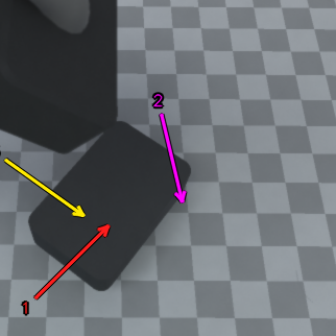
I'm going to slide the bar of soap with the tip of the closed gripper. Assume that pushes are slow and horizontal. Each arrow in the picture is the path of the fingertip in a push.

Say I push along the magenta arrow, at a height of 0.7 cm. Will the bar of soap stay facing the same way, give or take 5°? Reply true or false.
false
